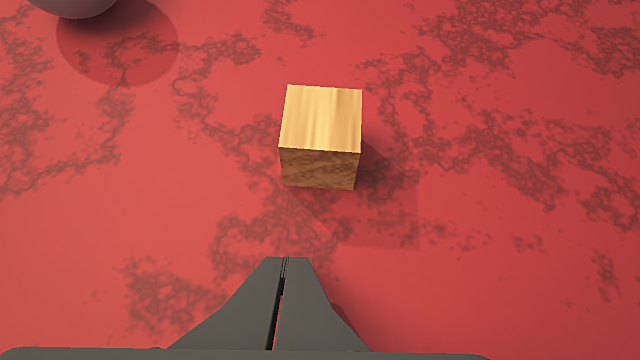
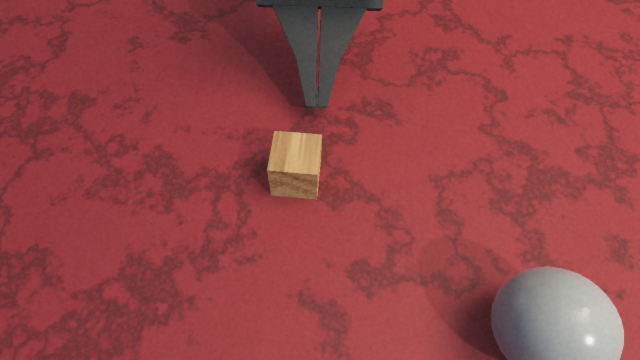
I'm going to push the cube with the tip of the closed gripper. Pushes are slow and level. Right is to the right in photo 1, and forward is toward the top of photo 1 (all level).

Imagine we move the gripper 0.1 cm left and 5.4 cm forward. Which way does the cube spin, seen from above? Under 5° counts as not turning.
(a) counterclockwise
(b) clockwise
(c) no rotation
b

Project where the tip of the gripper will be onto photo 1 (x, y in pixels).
(290, 142)

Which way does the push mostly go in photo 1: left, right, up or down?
up

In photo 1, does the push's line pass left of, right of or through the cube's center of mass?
Left of it
